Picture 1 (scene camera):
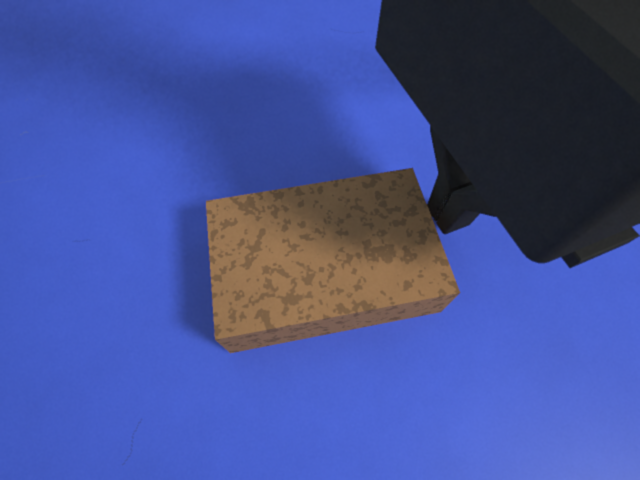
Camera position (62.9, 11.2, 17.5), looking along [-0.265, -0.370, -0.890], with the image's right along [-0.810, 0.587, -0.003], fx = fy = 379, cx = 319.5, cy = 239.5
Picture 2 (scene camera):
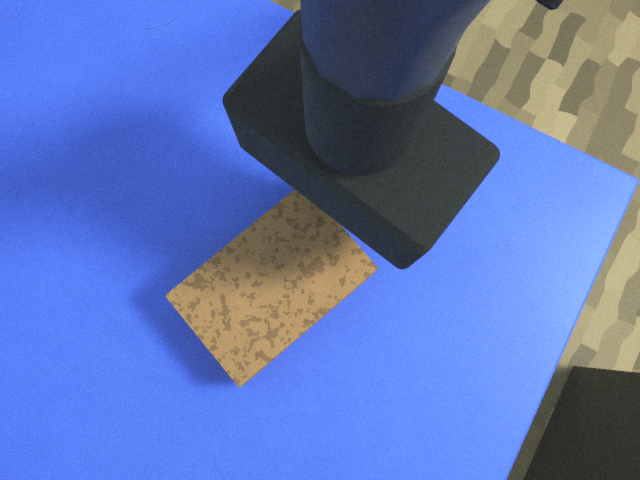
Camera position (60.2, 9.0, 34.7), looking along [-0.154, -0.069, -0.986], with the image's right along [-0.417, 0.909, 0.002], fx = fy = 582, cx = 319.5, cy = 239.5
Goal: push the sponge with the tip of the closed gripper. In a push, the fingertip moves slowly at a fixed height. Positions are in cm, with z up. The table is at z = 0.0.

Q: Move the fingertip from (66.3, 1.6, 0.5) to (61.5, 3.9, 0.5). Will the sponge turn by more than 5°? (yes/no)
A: no
